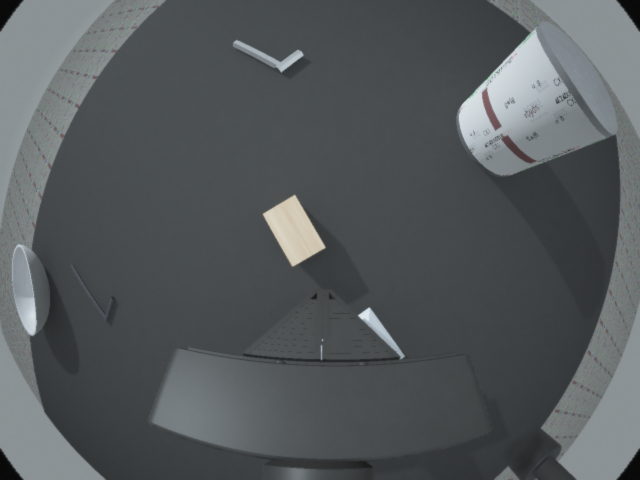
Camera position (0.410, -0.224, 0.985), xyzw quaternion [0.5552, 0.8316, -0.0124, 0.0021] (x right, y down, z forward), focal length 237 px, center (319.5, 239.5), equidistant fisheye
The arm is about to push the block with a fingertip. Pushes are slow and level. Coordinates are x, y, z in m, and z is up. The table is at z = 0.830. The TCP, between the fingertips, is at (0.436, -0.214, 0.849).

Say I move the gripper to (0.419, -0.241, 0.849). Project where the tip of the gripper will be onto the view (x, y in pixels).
(291, 247)

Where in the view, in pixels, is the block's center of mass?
(295, 231)

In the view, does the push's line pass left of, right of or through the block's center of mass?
Left of it

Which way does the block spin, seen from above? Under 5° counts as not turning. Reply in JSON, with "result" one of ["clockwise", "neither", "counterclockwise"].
{"result": "clockwise"}
